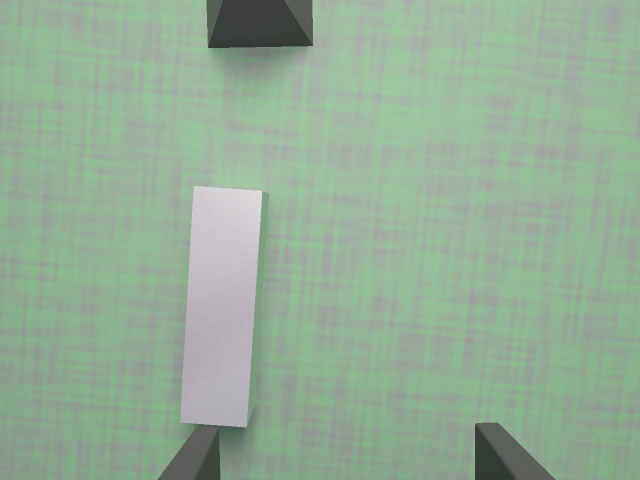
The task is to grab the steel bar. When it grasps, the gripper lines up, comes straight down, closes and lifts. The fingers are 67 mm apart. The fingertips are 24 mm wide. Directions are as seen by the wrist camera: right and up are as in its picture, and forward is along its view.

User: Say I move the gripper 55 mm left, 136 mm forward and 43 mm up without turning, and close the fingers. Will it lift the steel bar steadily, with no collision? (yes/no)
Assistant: yes

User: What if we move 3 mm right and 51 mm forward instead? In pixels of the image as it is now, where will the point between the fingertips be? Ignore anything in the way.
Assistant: (348, 400)

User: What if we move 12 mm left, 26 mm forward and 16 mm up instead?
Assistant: (306, 377)

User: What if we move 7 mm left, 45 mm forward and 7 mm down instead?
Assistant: (320, 426)

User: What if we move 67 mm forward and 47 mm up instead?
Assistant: (338, 271)

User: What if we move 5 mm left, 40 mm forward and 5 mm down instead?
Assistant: (327, 426)

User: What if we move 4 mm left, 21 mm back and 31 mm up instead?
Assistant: (335, 374)
